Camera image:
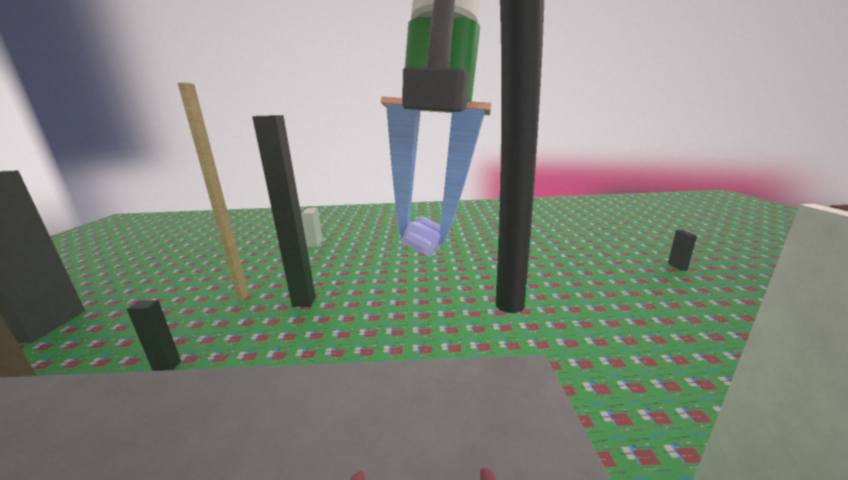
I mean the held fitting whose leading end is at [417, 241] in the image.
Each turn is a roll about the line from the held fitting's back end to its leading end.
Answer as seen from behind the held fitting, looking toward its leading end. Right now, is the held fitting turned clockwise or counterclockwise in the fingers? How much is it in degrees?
20.5° counterclockwise
